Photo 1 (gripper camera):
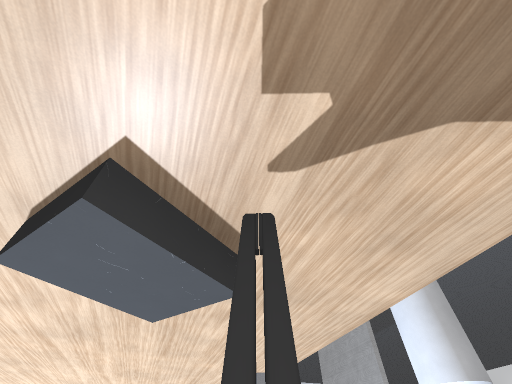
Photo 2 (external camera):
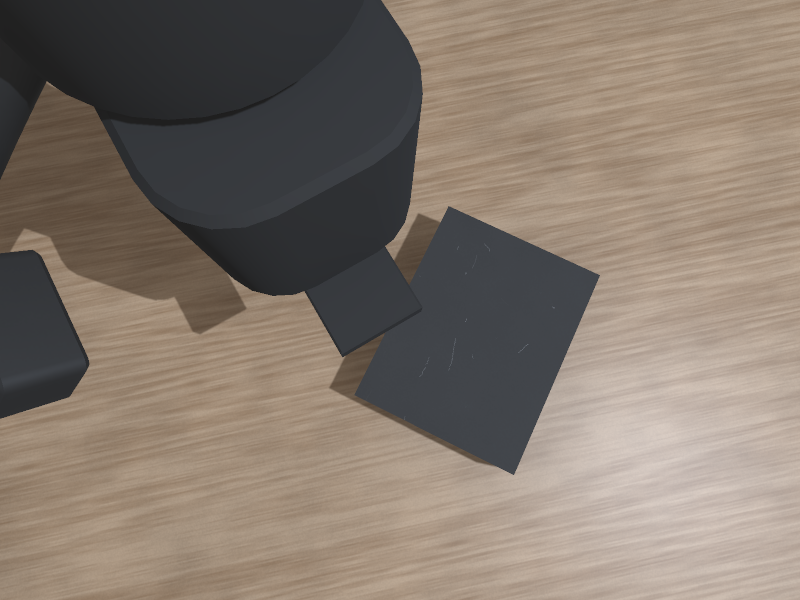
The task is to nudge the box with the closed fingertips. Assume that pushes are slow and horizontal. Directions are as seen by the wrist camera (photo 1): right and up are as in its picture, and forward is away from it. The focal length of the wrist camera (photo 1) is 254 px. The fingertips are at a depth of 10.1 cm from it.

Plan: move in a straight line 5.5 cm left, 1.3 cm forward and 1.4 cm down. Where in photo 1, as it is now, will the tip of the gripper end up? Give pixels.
(135, 244)

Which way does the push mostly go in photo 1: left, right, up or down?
left

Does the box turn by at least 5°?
Yes.

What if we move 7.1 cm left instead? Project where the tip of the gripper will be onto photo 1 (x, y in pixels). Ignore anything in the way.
(81, 215)

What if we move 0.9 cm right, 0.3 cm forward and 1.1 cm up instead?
(279, 188)

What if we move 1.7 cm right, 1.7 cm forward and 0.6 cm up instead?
(293, 199)
